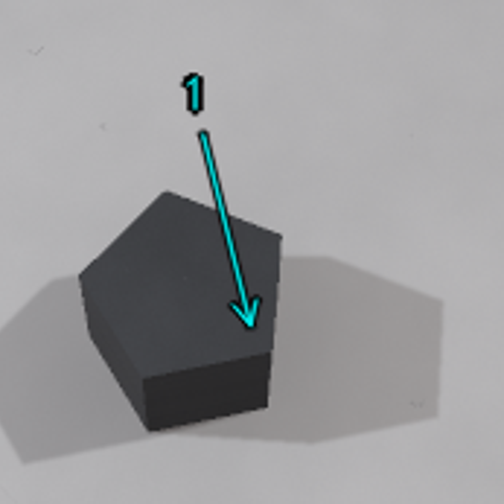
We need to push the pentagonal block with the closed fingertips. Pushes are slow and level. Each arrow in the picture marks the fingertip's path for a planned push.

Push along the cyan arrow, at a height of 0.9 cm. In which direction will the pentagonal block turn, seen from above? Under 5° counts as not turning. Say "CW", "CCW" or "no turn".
CW
